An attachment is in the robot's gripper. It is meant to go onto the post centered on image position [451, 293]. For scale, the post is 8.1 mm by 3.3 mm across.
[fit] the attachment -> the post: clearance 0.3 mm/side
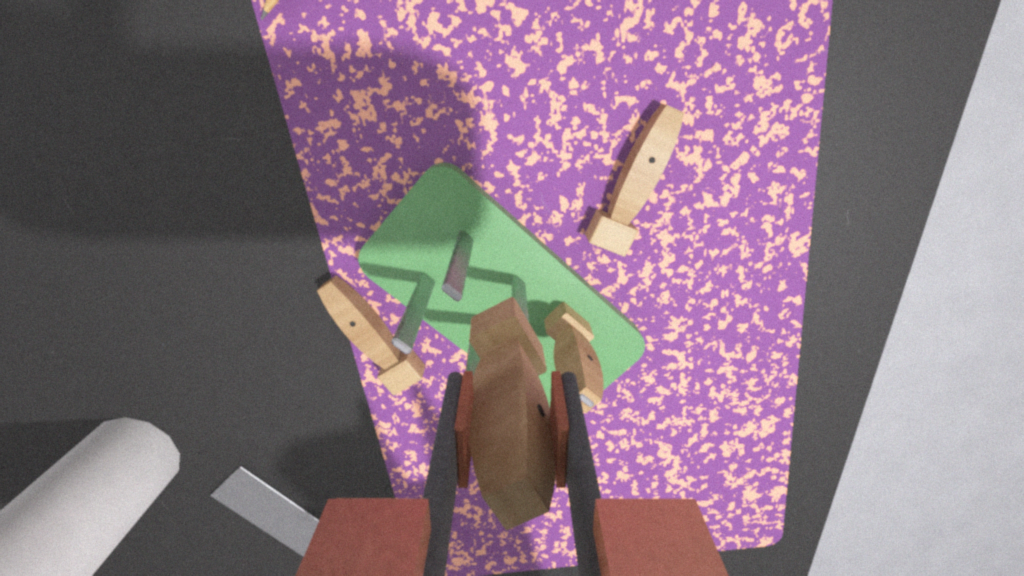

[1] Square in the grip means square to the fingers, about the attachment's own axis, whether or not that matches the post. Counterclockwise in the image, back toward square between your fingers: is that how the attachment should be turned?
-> No

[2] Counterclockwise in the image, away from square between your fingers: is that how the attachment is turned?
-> Yes

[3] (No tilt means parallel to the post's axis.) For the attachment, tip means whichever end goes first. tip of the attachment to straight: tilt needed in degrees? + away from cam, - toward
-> -1.8°

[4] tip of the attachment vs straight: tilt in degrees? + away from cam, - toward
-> +1.8°

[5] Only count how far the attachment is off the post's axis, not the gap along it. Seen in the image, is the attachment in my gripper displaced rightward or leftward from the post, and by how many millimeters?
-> Rightward, 18.7 mm

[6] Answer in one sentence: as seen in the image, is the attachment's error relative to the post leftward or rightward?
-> Its error is rightward.

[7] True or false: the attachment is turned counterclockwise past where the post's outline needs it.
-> False
